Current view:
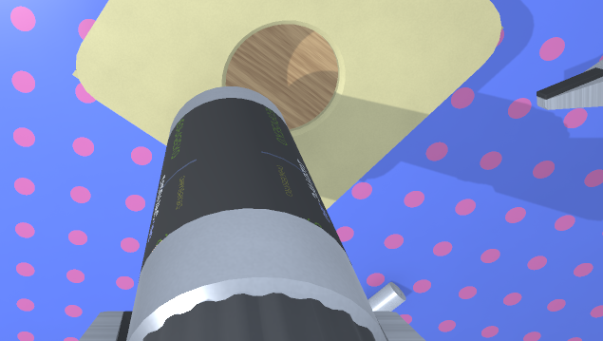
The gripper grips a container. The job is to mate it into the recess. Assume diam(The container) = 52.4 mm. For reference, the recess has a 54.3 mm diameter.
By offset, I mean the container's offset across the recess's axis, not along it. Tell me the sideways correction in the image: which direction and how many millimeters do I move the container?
Right, 31.7 mm

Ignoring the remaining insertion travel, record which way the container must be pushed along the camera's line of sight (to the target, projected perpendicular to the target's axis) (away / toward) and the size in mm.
Toward, 10.4 mm

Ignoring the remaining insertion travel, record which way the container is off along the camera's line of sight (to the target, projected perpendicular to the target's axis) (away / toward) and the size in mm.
Away, 10.4 mm
